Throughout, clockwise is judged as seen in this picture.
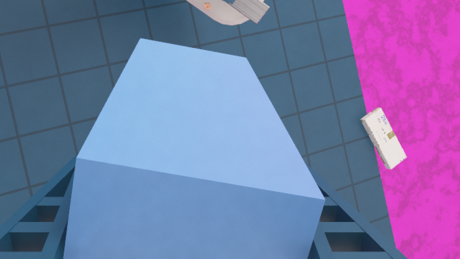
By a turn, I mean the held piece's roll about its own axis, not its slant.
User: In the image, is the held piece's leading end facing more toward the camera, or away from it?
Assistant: away
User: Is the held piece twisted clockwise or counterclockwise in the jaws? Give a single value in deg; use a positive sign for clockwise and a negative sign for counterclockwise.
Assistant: 11
